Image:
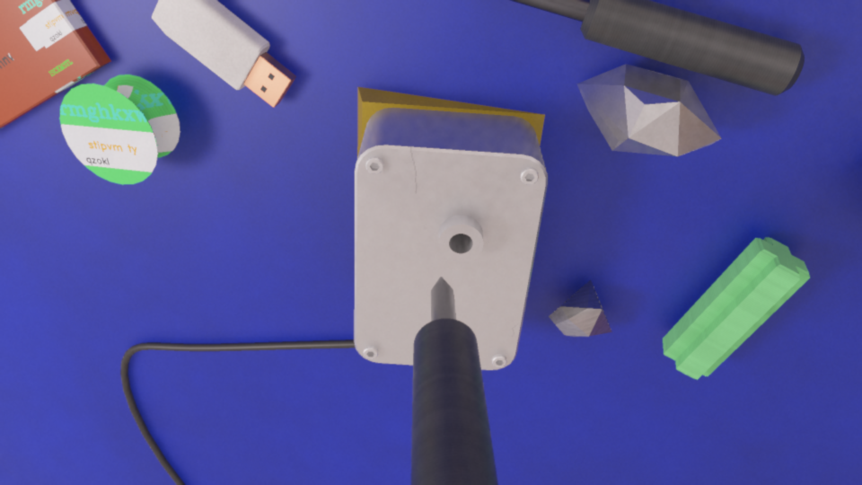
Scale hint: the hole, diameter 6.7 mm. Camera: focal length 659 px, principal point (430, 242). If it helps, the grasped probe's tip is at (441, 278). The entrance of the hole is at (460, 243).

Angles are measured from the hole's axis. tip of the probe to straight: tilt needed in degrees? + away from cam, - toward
-9°

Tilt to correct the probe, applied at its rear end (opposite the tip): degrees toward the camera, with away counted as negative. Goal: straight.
-9°

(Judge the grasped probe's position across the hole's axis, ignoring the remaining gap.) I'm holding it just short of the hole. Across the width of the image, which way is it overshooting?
To the left.

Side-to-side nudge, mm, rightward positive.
5.3 mm

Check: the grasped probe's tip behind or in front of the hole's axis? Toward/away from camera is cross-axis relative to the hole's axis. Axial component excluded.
In front

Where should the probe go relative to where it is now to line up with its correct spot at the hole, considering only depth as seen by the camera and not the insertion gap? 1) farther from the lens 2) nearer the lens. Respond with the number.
1

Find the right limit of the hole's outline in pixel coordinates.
(472, 243)

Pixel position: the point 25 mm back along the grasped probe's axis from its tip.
(444, 328)

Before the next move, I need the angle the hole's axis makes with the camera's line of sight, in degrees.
33

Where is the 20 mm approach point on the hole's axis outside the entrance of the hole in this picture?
(462, 286)

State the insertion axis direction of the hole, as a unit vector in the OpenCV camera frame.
[0.02, -0.54, 0.84]

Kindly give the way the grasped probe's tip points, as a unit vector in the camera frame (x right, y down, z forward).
[-0.01, -0.40, 0.92]

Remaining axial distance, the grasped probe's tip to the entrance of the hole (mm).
17.8 mm

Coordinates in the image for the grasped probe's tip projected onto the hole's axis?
(461, 281)

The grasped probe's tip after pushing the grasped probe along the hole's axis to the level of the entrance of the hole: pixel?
(441, 240)
